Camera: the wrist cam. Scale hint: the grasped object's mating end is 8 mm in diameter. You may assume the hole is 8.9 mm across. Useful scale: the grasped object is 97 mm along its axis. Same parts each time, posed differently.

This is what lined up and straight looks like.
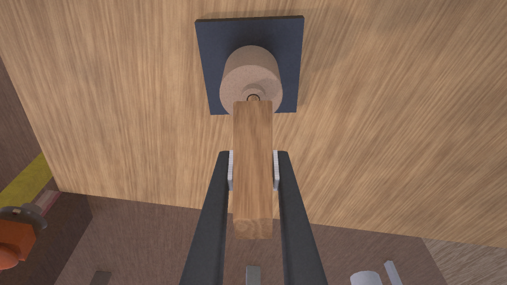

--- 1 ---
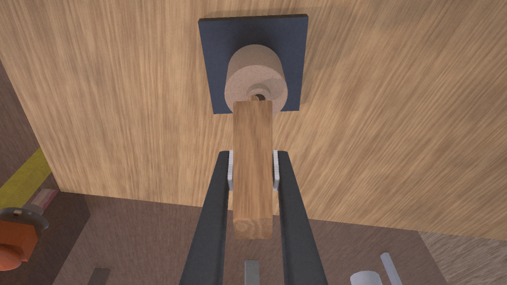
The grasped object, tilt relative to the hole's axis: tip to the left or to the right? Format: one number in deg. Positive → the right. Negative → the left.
1.0

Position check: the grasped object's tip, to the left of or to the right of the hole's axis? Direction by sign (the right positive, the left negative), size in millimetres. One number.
-3.7

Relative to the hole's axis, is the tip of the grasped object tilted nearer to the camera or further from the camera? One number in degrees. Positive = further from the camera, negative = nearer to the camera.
1.2

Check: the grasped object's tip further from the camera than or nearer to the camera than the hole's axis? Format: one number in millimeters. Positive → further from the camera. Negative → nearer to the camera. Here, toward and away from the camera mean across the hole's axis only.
-0.3
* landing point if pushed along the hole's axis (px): (253, 99)
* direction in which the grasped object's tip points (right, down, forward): [0.00, -0.64, 0.77]

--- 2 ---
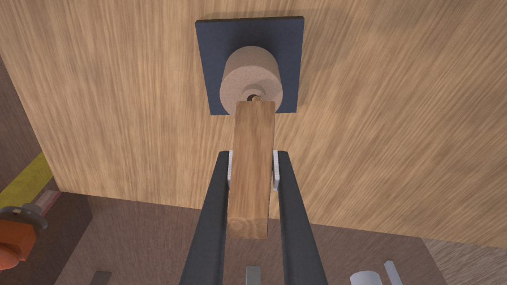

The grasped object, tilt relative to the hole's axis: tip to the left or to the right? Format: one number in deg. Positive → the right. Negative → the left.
2.8

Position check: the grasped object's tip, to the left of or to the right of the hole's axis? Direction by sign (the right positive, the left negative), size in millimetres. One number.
2.7

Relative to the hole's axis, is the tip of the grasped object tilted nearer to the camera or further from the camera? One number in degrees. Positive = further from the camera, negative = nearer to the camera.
0.5
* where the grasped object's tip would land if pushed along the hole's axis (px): (257, 100)
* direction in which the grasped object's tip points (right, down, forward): [0.05, -0.63, 0.78]

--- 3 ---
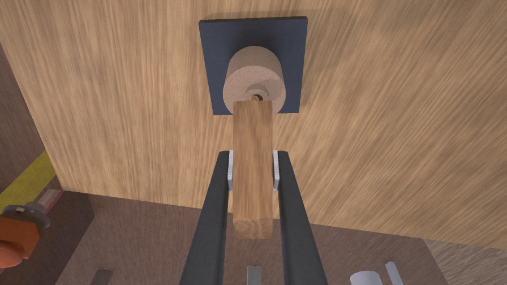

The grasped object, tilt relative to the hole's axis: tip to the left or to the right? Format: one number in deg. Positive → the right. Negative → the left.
-0.4

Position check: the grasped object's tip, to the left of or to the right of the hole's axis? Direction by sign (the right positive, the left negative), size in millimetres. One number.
-2.2

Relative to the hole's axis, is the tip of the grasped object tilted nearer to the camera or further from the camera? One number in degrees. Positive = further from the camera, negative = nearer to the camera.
0.0

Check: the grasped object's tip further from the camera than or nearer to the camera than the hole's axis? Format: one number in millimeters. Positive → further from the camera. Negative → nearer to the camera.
-0.5
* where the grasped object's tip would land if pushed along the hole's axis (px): (253, 99)
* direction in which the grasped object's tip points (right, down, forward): [0.00, -0.64, 0.77]

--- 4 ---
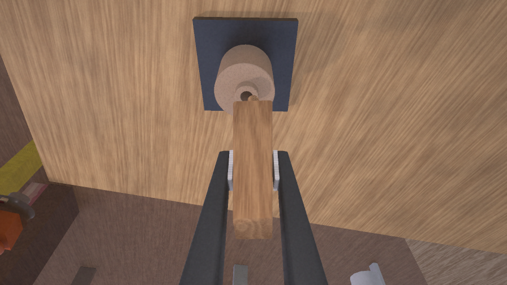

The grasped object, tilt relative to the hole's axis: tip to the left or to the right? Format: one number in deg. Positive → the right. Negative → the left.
0.0

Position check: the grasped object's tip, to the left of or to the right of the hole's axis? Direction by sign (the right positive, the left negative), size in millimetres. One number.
4.8

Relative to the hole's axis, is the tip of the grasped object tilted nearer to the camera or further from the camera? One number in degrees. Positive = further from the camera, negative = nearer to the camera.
0.0

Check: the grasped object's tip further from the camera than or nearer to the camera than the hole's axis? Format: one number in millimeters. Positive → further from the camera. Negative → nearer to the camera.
-2.0
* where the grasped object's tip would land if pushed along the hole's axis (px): (253, 94)
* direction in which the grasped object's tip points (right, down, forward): [0.00, -0.64, 0.77]

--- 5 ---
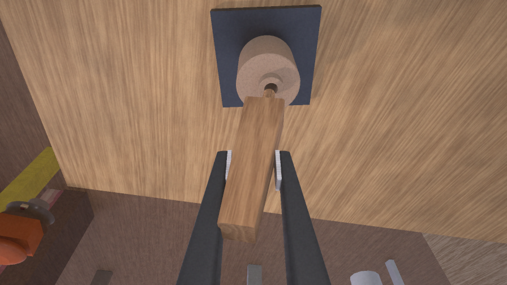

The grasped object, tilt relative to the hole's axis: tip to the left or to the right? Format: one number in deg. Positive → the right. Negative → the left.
10.8

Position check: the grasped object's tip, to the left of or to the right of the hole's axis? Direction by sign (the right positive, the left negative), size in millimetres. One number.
-1.5

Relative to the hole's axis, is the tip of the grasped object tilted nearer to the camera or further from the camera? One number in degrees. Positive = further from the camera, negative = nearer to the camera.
-4.3

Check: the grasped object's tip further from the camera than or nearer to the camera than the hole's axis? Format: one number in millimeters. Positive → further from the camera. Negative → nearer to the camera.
1.0
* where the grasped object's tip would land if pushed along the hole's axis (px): (269, 90)
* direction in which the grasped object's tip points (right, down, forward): [0.17, -0.70, 0.69]

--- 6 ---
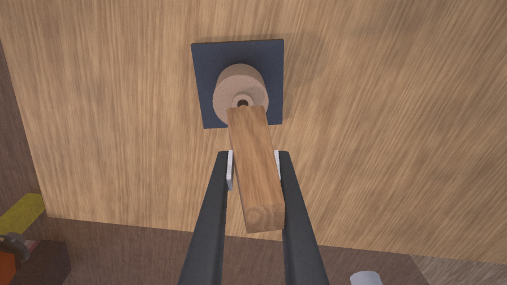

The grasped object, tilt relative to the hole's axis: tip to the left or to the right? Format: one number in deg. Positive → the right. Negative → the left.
-3.7

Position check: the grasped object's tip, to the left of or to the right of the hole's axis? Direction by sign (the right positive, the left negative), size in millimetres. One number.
0.4

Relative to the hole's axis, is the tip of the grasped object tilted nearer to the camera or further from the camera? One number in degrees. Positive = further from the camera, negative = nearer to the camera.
-2.1

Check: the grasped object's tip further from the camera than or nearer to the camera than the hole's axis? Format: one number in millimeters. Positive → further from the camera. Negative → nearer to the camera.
-3.5
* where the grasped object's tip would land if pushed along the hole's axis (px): (243, 100)
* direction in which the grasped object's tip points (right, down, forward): [-0.12, -0.52, 0.84]
